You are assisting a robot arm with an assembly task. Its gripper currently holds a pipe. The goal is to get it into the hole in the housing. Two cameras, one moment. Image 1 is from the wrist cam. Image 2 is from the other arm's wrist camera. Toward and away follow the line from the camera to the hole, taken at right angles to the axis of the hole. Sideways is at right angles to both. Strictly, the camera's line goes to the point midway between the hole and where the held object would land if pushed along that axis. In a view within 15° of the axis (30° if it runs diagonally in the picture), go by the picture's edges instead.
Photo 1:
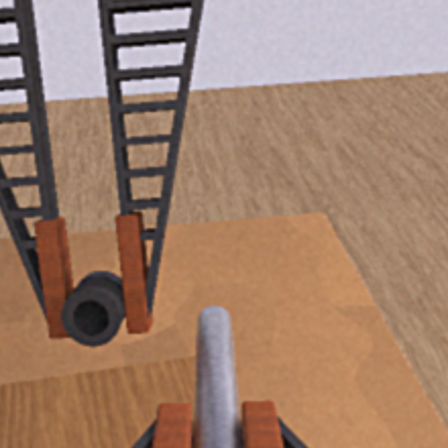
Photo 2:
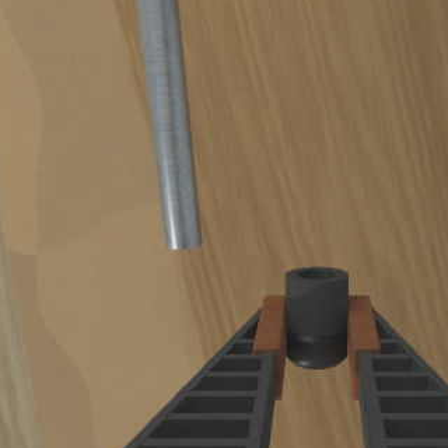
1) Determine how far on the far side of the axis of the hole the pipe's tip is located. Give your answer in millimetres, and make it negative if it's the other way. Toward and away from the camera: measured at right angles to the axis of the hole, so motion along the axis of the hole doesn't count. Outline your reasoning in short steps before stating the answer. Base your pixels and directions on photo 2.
Photo 2: tip at (184, 245), hole at (316, 274)
Photo 1: tip at (214, 323), hole at (91, 318)
Let g be the gap along the axis, d the offset away from photo 2's camera, and s the offset to the right in photo 2
s ≈ -33.9 mm
In photo 2 it looks 7.5 mm out along the axis: 0.97 g + 0.25 d + 0.03 s = 7.5
In photo 1 it looks 28.7 mm across the axis (right is positive): 0.67 d - 0.74 s = 28.7
Solving: g = 7.4 mm, d = 5.4 mm
Final answer: 5.4
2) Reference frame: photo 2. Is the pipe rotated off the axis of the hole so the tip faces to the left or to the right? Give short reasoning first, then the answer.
Tip at (184, 245)
50 mm back along its center line: (161, 33)
If it were straight, that would be at (169, 33)
The difference has a component of 8.3 px to the left
At about 4.39 px/mm, that's 8.3 / 4.39 = 1.9 mm
Its back end leans asin(1.9 / 50) = 2° that way, so its tip points to the right
Final answer: Right
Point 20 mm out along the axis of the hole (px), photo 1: (78, 339)
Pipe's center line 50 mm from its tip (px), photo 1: (215, 386)
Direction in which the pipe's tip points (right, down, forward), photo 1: [-0.01, -0.40, 0.92]
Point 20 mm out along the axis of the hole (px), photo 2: (316, 196)
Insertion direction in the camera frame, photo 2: [0.00, 0.95, 0.32]
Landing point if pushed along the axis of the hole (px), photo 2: (186, 272)
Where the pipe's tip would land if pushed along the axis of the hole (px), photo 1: (214, 315)
